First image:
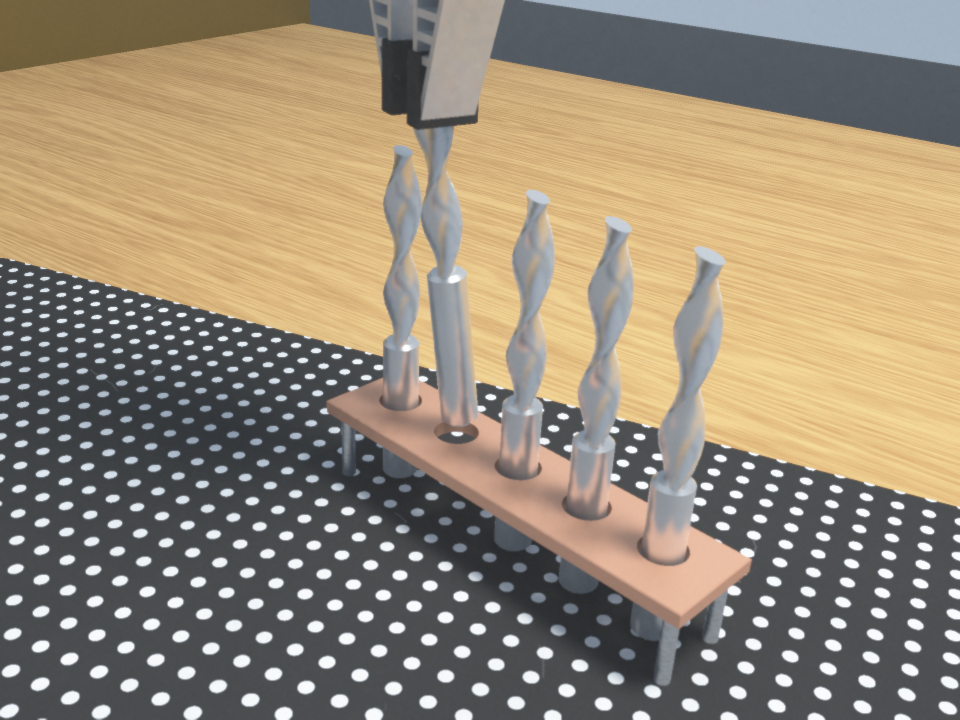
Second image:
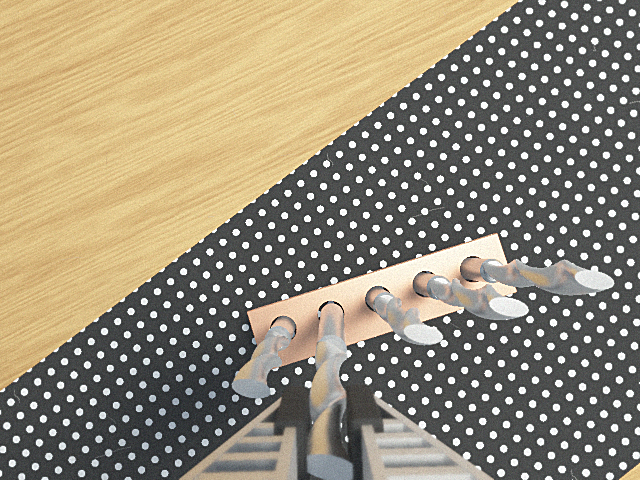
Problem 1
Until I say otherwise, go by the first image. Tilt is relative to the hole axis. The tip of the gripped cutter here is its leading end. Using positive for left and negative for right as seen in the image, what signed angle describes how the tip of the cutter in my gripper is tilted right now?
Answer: -6°

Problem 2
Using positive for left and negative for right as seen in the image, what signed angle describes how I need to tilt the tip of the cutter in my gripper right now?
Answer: 6°

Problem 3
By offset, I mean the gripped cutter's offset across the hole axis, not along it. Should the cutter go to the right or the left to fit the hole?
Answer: It should go to the left.

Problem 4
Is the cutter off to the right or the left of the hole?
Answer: It's off to the right.
